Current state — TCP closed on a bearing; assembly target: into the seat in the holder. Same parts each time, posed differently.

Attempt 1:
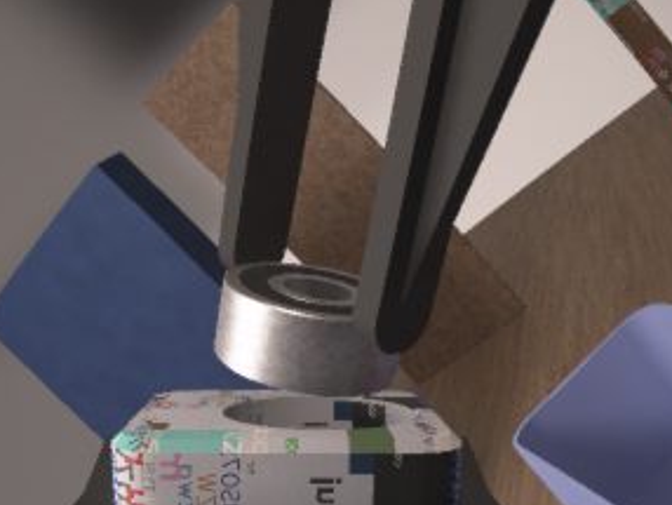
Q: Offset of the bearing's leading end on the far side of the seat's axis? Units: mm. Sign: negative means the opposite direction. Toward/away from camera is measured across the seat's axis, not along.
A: 6.4

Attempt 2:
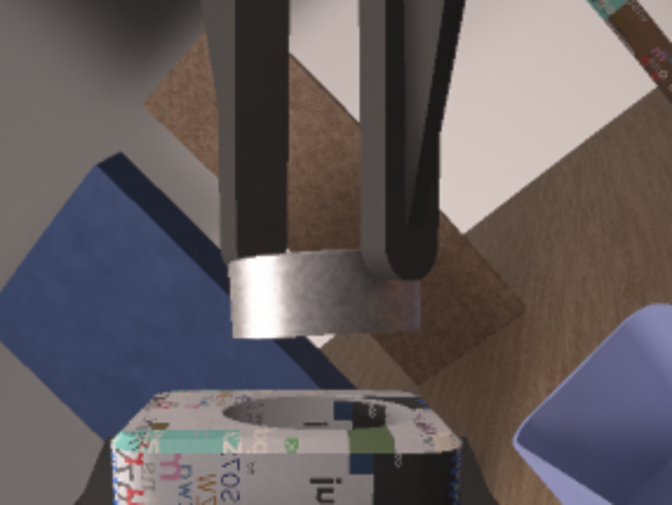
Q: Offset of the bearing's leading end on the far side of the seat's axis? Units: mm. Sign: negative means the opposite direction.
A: 3.3

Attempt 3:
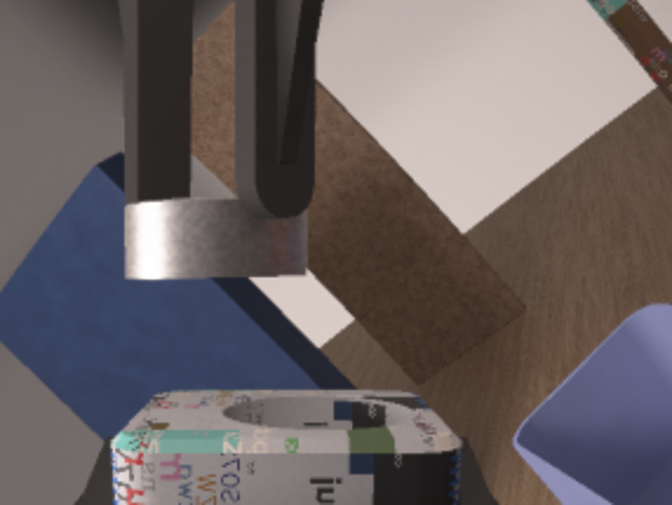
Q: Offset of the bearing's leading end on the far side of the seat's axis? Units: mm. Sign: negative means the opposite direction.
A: 10.5

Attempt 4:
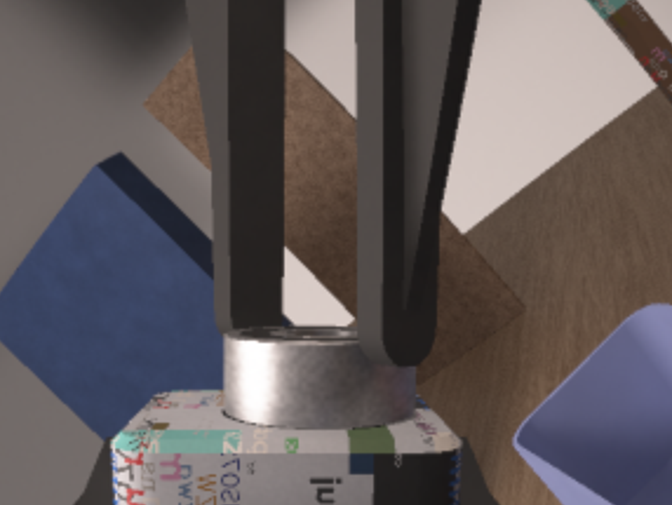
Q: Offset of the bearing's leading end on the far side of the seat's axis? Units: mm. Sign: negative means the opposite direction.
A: 0.0

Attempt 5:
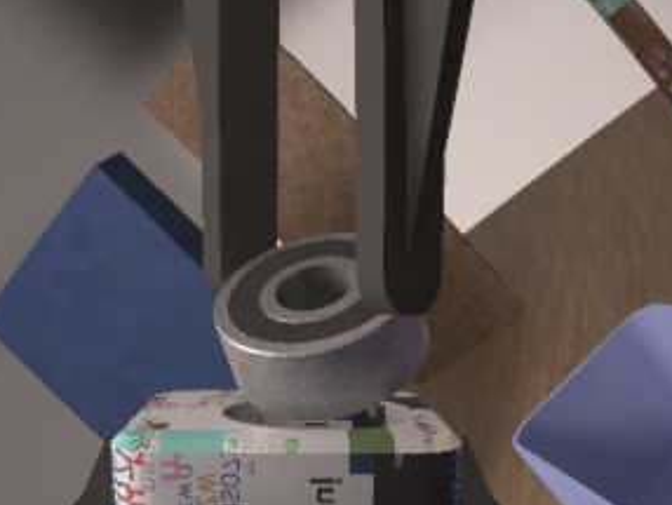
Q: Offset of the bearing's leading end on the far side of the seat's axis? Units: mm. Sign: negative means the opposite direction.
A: -3.7

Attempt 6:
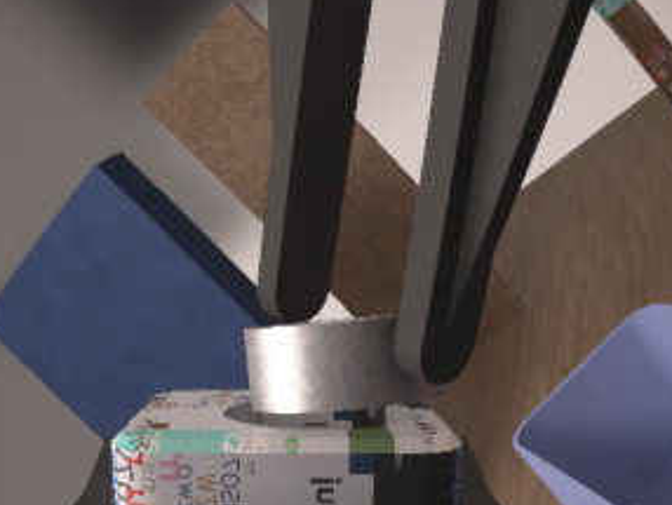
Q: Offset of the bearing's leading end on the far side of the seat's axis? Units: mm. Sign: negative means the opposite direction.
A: -5.0

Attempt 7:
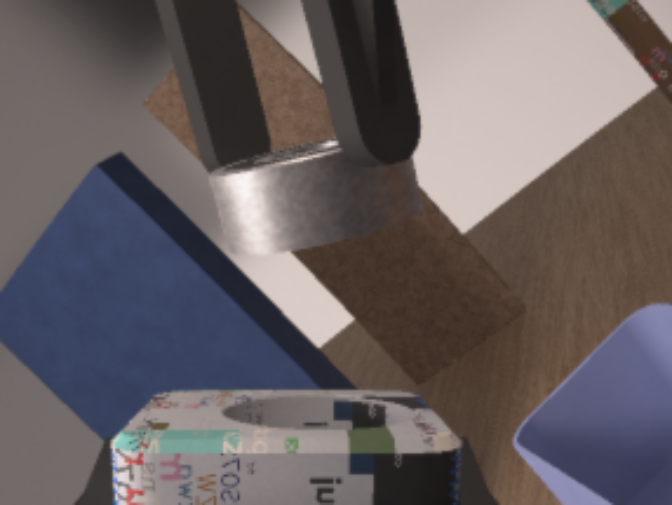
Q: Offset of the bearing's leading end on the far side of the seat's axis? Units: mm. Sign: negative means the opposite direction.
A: -2.4

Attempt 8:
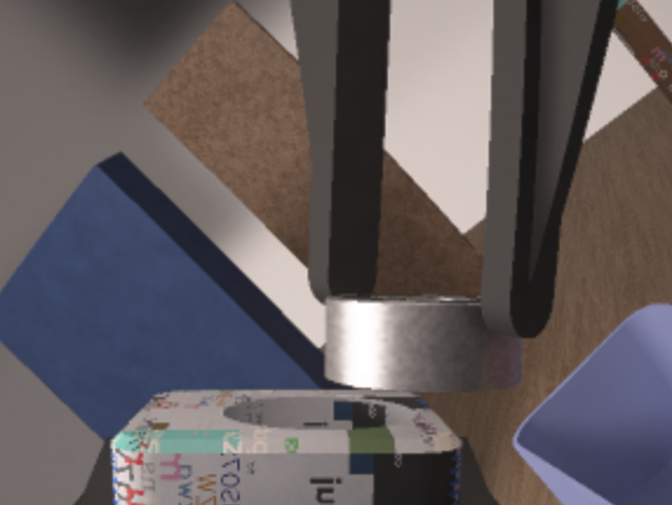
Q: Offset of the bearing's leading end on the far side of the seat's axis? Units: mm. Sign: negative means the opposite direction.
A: -2.4
